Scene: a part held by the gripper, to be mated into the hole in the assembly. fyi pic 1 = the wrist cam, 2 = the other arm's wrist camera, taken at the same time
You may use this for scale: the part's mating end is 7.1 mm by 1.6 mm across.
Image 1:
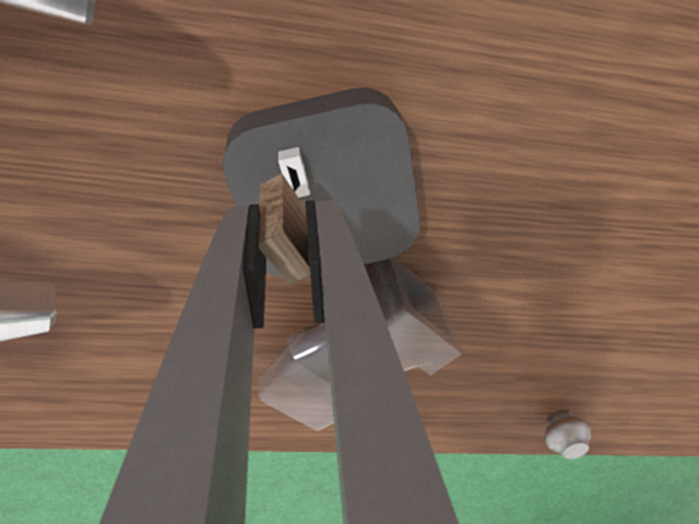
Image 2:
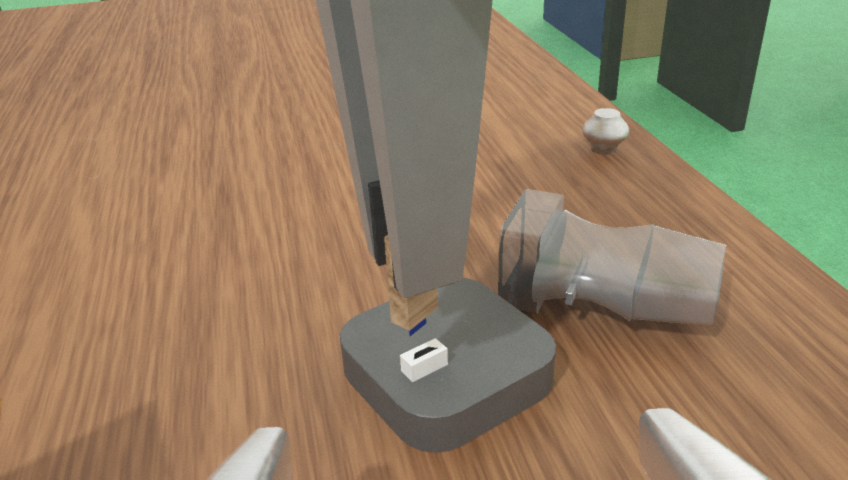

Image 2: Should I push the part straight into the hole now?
No. Roll the part 16.4 degrees clockwise, as seen from its back end. Move the part 1.8 mm right and 3.7 mm away from the camera. Then guide it straight in.
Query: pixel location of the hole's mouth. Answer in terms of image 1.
(294, 178)
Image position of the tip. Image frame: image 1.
(284, 188)
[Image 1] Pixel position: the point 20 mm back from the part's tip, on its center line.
(285, 230)
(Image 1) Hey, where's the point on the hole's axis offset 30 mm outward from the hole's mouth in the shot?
(297, 238)
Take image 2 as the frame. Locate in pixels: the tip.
(415, 329)
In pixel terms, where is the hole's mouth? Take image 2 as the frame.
(423, 351)
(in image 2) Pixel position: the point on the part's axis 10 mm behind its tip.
(414, 299)
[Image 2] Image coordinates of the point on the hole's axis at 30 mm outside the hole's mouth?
(419, 263)
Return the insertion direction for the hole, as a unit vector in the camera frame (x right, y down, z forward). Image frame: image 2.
[0.04, 0.84, 0.54]
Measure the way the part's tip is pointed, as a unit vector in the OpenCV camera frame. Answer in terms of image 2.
[0.04, 0.84, 0.54]
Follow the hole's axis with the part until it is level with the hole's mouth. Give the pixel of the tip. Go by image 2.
(417, 360)
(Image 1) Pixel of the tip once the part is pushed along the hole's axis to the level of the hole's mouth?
(283, 168)
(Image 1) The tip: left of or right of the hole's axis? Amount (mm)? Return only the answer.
2.8 mm left
